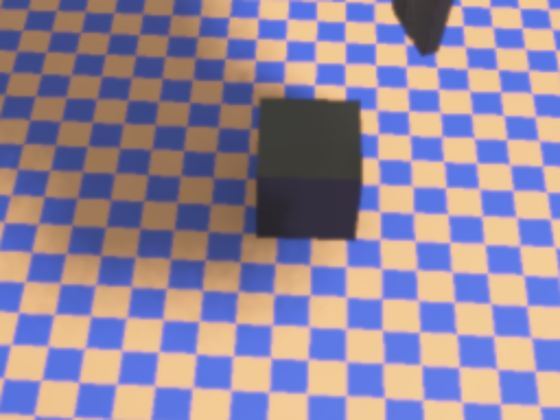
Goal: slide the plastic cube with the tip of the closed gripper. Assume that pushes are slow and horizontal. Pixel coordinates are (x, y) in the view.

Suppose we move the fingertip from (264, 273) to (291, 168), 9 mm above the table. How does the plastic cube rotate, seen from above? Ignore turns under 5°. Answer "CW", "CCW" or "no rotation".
CW
